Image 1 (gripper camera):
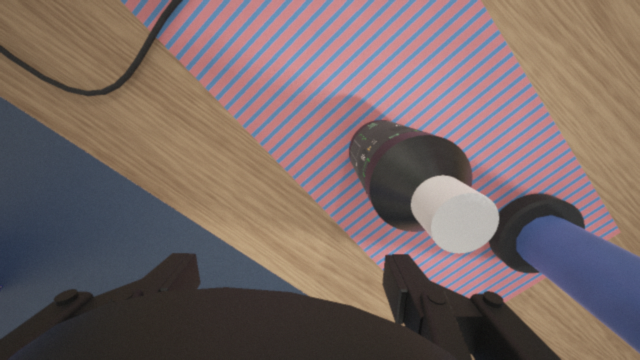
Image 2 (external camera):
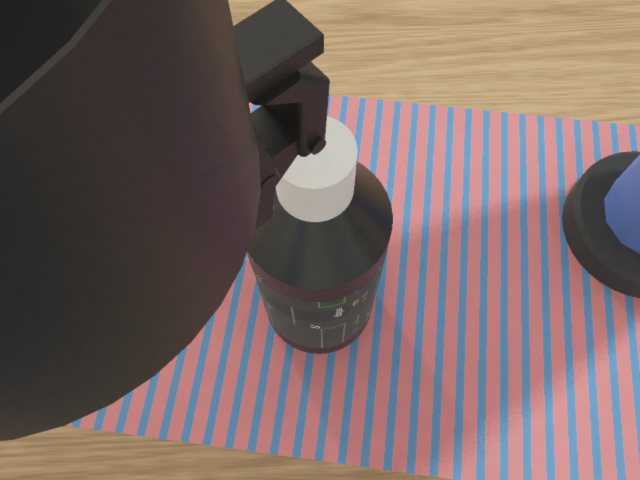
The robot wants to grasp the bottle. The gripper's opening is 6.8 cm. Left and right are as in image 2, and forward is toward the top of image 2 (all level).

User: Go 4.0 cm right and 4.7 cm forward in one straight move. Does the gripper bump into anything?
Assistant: No.
